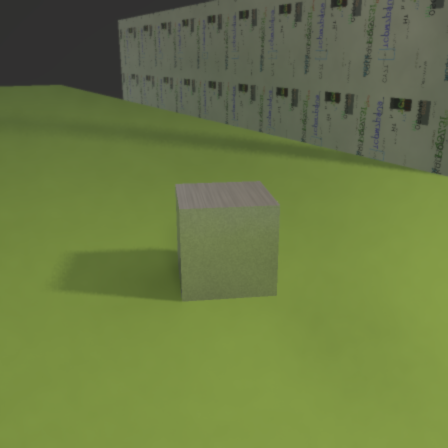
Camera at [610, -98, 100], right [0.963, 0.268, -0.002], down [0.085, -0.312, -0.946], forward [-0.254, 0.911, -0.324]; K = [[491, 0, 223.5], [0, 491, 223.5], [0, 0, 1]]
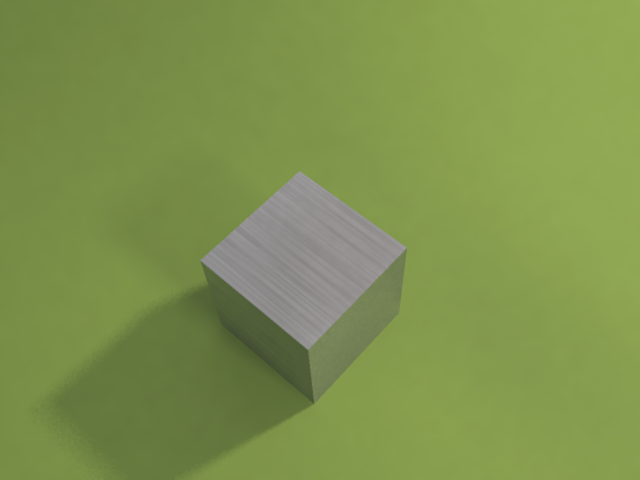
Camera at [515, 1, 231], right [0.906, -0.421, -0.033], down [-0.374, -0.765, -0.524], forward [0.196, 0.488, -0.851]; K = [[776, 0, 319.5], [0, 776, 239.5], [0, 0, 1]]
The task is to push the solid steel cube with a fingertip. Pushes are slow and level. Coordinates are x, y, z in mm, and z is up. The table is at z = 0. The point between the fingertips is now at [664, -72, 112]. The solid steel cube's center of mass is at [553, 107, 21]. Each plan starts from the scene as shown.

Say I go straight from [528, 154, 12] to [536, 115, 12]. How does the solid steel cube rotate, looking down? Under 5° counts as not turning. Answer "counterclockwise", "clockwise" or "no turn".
counterclockwise

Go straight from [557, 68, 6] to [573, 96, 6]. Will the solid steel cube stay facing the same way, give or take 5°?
No.

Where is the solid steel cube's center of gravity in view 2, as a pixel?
[307, 288]
